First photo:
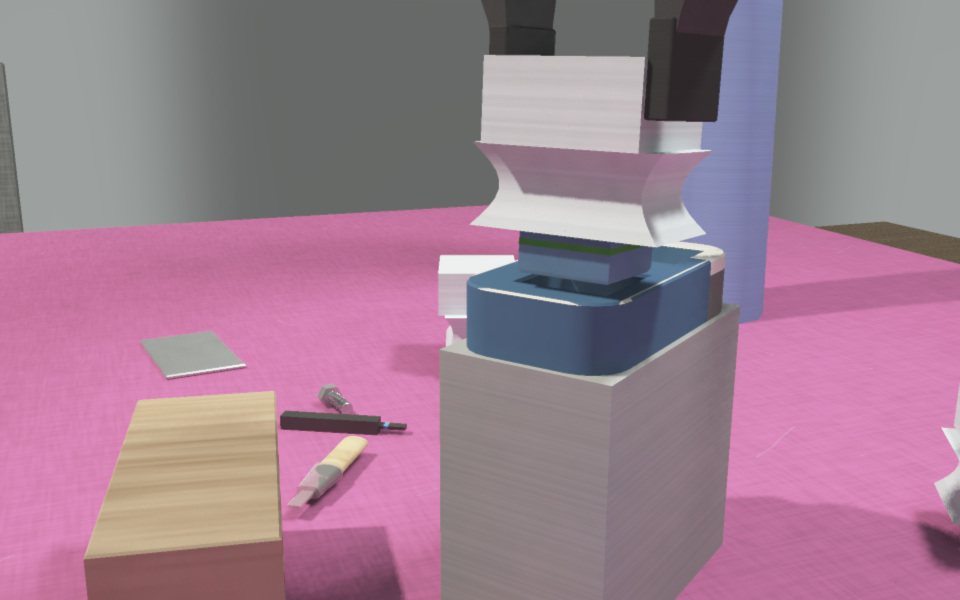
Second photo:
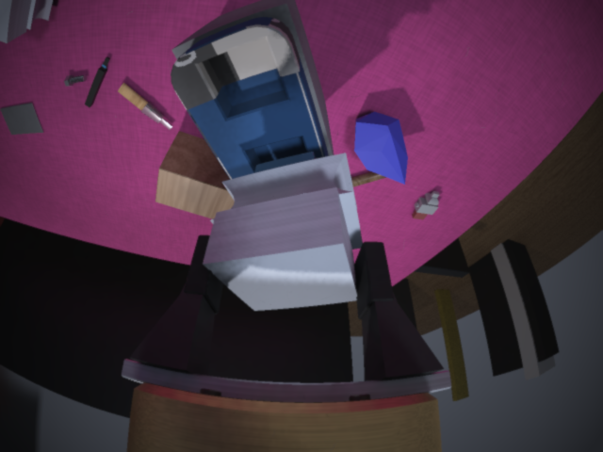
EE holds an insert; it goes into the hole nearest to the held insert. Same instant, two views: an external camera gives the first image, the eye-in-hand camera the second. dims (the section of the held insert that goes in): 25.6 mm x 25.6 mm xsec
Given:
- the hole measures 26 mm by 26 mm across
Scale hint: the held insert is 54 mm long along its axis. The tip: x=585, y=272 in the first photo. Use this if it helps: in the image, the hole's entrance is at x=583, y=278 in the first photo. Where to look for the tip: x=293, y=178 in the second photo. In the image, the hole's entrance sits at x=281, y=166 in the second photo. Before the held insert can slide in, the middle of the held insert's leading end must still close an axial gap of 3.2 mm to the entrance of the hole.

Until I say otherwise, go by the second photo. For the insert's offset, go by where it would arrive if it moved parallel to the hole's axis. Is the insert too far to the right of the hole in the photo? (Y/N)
Y

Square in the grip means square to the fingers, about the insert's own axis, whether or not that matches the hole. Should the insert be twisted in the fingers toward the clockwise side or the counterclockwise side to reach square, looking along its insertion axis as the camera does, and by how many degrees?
the clockwise side, 19 degrees

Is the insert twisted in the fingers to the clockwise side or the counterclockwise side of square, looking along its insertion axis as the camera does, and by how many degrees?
the counterclockwise side, 19 degrees

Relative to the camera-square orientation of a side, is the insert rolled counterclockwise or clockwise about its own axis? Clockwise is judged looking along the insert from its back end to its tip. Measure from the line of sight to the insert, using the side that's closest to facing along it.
Counterclockwise

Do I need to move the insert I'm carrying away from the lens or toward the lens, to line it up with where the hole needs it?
I need to move it toward the lens.

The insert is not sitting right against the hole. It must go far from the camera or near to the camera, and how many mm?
Near to the camera, by 4.3 mm.

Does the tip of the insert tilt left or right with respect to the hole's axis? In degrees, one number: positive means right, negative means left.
1

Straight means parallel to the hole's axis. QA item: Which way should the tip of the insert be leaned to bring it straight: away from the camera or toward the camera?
The tip should be leaned 3° toward the camera.

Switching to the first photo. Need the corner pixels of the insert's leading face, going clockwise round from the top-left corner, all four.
x=521, y=272, x=566, y=260, x=647, y=272, x=606, y=284

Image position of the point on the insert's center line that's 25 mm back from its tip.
x=590, y=175

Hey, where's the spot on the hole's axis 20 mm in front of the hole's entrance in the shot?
x=585, y=204

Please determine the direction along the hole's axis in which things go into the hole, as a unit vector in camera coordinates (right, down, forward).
[-0.01, 0.97, 0.25]

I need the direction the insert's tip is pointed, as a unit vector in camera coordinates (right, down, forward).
[-0.04, 0.98, 0.21]

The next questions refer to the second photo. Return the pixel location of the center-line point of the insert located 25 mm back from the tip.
x=291, y=219

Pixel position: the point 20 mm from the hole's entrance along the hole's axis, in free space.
x=279, y=198

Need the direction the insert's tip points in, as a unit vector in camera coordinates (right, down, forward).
[0.01, -0.77, 0.63]

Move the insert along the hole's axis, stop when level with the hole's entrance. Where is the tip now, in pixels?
x=293, y=173

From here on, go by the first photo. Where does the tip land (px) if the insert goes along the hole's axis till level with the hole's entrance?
x=584, y=284
